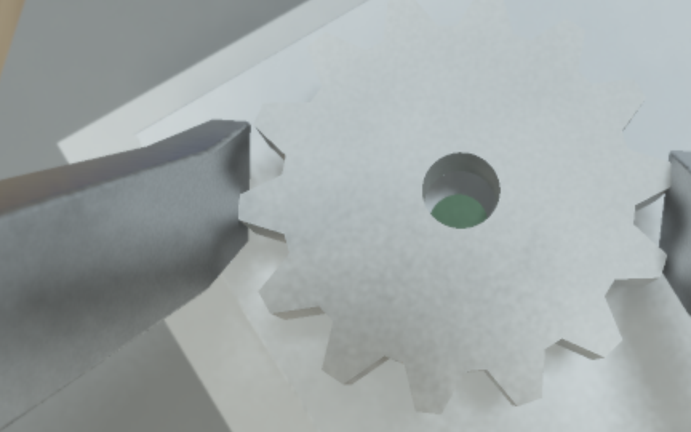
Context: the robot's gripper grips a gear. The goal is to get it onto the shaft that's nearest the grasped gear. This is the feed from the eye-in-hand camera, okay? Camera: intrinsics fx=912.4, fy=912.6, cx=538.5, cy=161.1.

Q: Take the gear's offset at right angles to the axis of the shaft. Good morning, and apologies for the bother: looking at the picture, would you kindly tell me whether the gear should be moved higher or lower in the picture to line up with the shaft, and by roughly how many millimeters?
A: Lower, by 2 mm
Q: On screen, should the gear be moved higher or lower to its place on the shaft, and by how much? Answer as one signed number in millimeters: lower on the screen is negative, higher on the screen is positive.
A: -2 mm
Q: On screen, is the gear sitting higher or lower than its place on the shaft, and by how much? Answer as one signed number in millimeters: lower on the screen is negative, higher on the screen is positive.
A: +2 mm
